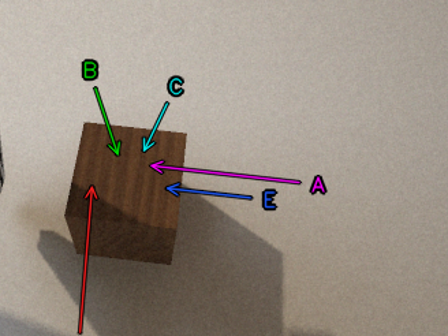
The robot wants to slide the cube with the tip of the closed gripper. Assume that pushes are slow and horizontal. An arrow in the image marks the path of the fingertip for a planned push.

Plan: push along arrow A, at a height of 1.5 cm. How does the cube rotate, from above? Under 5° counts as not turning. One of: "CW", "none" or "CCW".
CCW
